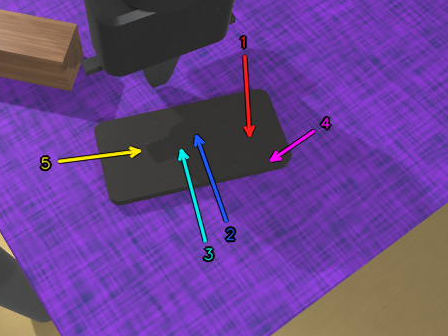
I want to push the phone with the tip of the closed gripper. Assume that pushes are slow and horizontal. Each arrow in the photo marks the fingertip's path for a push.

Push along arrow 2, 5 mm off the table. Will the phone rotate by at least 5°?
Yes
